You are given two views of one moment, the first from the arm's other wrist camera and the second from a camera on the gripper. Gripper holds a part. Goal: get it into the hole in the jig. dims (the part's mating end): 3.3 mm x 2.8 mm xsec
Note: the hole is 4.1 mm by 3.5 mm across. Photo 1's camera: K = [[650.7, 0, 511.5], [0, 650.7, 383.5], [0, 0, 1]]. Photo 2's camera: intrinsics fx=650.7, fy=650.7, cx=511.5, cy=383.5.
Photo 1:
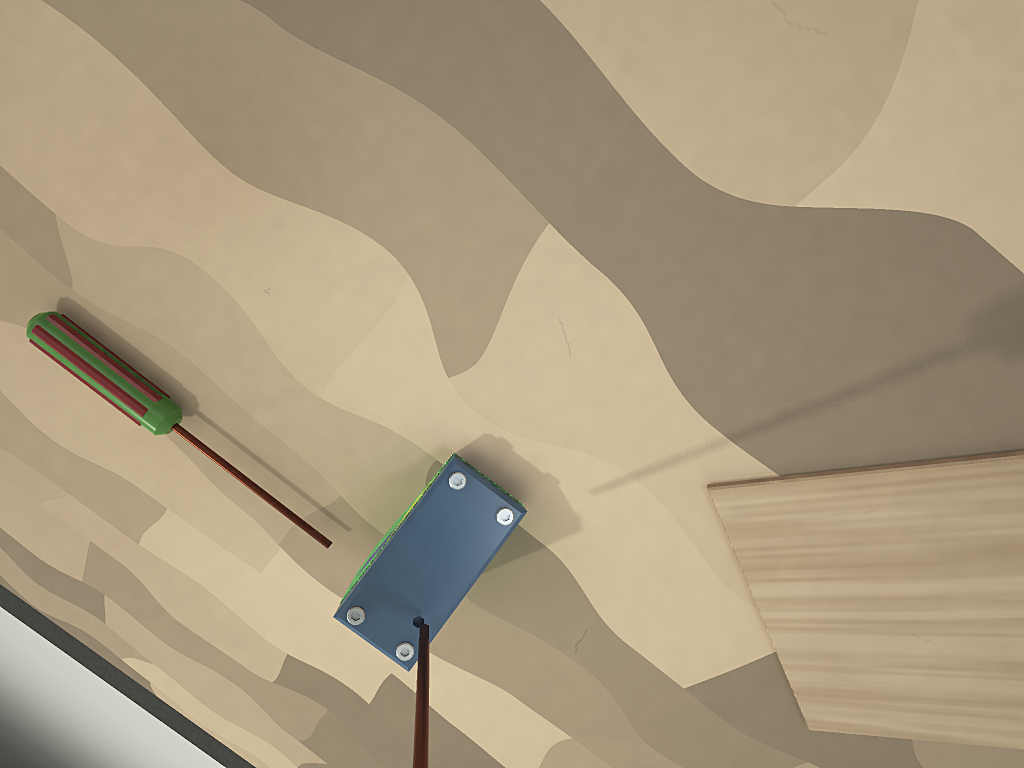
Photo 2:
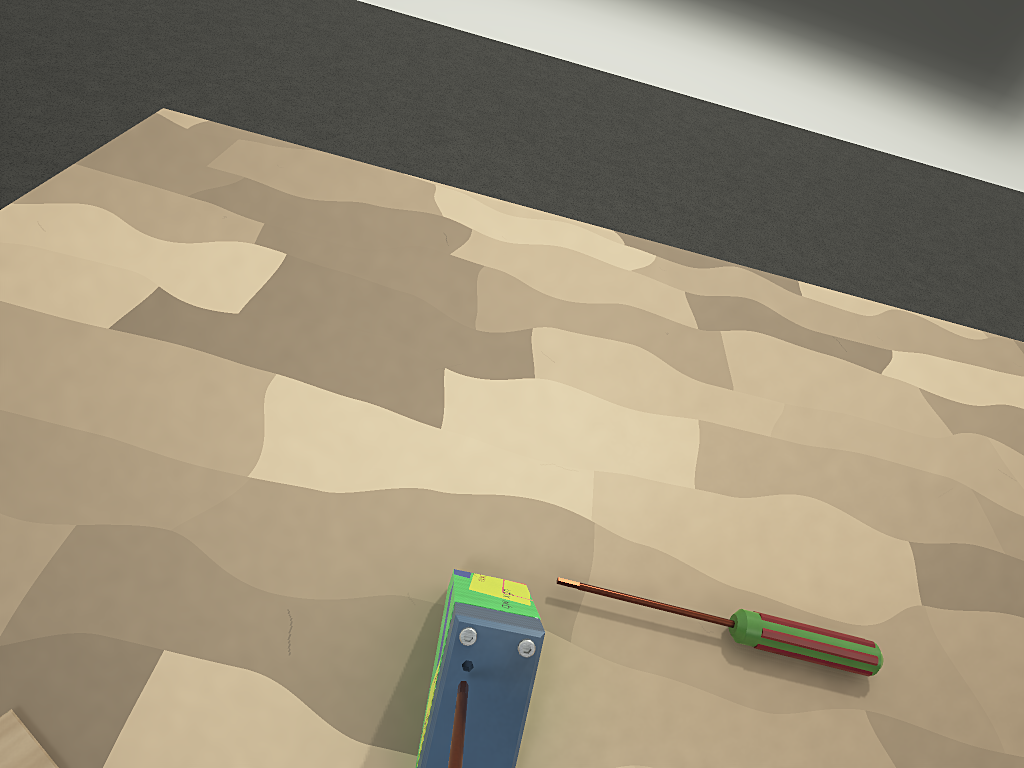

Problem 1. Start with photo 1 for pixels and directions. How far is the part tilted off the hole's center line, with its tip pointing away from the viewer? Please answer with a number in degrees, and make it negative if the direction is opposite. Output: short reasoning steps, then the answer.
Tip at x=424, y=628
50 mm back along its center line: x=421, y=718
If it were straight, that would be at x=416, y=700
The difference has a component of 17.7 px away from the viewer
At about 4.37 px/mm, that's 17.7 / 4.37 = 4.1 mm
Its back end leans asin(4.1 / 50) = 5° that way, so its tip points toward the viewer
Answer: -5
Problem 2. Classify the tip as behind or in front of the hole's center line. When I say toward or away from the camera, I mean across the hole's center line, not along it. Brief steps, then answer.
Photo 1: tip at x=424, y=628, hole at x=418, y=621
Photo 2: tip at x=463, y=685, hole at x=467, y=666
Let g be the gap along the axis, d the offset away from photo 1's camera, and s the offset to the right in photo 1
s ≈ 2.1 mm
In photo 1 it looks 1.6 mm out along the axis: 0.31 g + 0.95 d - 0.01 s = 1.6
In photo 2 it looks 5.4 mm out along the axis: 0.37 g - 0.91 d + 0.21 s = 5.4
Solving: g = 9.8 mm, d = -1.5 mm
Answer: in front
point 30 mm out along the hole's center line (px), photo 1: x=413, y=657
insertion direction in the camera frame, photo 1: [-0.10, 0.04, 0.99]
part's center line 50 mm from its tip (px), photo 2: x=455, y=761
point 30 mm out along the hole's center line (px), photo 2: x=470, y=708
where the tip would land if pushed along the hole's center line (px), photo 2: x=462, y=672
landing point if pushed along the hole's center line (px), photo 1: x=425, y=617
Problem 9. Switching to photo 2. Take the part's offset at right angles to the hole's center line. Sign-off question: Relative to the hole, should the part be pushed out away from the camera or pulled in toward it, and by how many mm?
In toward the camera, 1.9 mm
